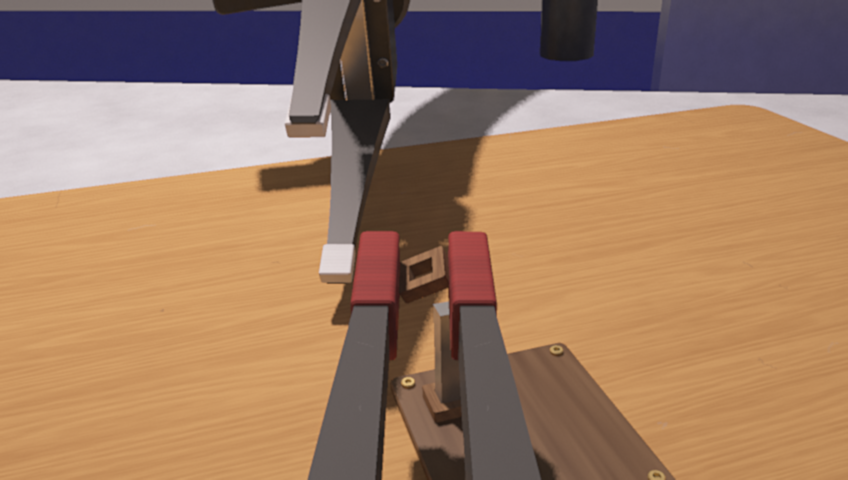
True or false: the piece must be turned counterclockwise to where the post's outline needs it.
True

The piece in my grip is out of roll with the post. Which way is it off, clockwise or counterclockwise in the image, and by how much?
Clockwise, by 17°.

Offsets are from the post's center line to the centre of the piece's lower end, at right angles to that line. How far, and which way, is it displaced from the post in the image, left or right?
5.4 mm left

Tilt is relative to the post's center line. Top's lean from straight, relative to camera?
8° toward the camera.

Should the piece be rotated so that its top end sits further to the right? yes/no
yes

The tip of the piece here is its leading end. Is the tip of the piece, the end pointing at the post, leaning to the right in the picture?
Yes

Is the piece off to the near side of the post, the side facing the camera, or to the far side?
near
